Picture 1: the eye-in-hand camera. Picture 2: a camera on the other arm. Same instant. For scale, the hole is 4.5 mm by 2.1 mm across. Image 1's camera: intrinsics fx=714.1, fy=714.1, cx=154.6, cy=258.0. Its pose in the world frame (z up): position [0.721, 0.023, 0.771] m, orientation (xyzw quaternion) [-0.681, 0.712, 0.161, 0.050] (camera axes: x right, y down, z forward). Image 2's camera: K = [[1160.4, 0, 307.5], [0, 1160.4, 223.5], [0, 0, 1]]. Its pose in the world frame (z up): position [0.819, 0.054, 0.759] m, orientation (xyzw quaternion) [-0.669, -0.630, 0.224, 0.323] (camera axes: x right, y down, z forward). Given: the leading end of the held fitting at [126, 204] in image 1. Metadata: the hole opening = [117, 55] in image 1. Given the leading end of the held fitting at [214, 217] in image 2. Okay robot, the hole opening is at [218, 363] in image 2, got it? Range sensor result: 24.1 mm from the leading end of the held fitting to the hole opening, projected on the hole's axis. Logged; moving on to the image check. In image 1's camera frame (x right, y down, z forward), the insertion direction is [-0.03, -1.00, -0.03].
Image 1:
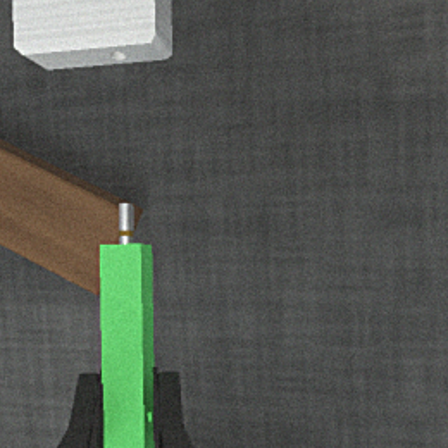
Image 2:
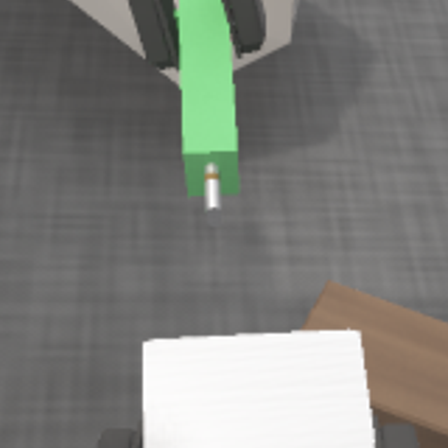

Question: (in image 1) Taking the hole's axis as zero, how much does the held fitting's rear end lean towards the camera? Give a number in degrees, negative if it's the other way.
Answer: 2
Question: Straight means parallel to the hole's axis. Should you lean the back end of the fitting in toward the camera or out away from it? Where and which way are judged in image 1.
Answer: away
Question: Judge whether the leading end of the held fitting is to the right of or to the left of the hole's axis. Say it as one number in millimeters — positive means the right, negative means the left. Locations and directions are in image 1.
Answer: 0.6
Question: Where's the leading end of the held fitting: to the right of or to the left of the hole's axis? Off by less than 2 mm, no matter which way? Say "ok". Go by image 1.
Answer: ok
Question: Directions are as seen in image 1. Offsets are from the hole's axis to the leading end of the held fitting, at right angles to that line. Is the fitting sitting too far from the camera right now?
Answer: Yes
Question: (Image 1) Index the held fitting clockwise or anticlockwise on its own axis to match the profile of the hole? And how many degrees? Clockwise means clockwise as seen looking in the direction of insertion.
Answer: Unclear from this view: probably between 17° clockwise and 14° anticlockwise. A closer look or another angle would help.
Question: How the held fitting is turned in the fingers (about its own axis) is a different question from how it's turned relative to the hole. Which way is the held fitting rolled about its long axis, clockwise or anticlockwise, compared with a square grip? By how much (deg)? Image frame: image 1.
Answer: Unclear from this view: somewhere between 7° clockwise and 24° anticlockwise. A closer look or another angle would help.
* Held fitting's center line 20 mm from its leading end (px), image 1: [127, 321]
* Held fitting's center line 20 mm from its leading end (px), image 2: [208, 99]
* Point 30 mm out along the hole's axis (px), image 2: [208, 161]
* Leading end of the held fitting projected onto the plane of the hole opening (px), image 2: [222, 381]
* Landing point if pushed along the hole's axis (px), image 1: [121, 61]
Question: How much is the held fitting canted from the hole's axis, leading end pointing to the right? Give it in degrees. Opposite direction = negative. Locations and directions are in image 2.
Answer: 0
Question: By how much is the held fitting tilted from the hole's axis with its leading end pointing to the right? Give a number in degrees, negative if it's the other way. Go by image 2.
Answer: 0
